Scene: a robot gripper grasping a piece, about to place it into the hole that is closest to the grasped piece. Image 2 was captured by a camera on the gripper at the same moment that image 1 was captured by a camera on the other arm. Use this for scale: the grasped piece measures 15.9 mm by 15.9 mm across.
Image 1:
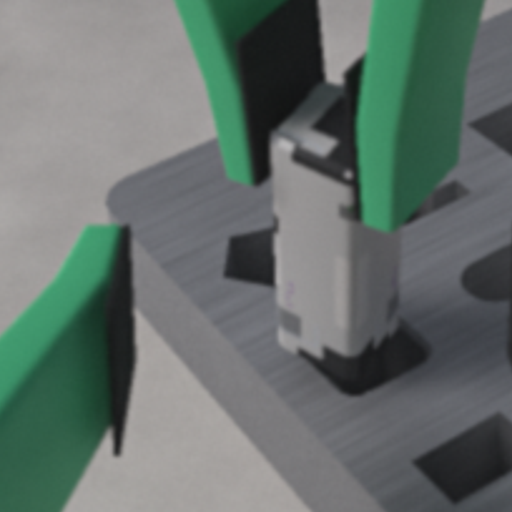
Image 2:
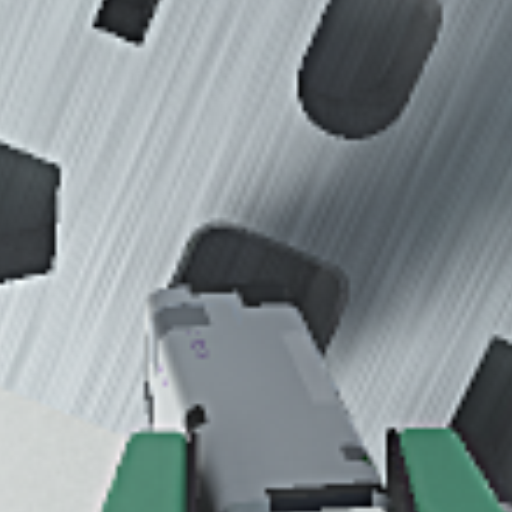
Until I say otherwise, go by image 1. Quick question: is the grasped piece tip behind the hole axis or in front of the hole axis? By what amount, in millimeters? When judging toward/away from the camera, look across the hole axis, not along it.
behind, 0.2 mm
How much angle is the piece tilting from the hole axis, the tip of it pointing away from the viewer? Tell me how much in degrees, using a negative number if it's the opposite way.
+9
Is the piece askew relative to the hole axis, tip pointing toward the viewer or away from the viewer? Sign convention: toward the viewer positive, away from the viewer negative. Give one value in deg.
-9
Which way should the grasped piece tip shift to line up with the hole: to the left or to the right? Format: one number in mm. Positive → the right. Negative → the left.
+4.1
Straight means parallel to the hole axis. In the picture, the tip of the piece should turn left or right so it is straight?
right
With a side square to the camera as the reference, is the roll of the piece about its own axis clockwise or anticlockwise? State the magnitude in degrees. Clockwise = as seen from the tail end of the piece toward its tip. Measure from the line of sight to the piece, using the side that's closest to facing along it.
clockwise, 32°
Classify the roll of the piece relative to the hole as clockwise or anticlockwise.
anticlockwise
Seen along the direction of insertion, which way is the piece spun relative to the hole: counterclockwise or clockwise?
It's spun counterclockwise.
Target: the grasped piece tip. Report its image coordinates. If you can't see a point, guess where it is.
[338, 334]
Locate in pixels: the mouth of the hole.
[363, 347]
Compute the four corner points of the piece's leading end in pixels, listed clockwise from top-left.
[326, 290], [395, 324], [352, 381], [281, 344]
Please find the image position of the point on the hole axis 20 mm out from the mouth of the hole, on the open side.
[356, 258]
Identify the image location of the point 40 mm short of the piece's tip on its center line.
[339, 171]
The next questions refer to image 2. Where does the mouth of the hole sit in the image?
[247, 319]
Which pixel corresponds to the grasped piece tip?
[216, 349]
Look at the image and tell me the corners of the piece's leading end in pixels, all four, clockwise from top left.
[151, 293], [280, 285], [279, 402], [153, 411]
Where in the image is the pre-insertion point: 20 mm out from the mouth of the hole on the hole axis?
[252, 382]
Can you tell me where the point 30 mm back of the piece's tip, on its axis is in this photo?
[266, 476]
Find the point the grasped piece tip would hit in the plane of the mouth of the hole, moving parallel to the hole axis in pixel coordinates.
[216, 339]
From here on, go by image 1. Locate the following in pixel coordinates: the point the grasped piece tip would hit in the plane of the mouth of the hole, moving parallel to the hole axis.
[340, 348]
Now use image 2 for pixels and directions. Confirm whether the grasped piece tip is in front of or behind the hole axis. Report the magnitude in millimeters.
behind, 2.1 mm
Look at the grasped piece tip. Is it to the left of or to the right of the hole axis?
left
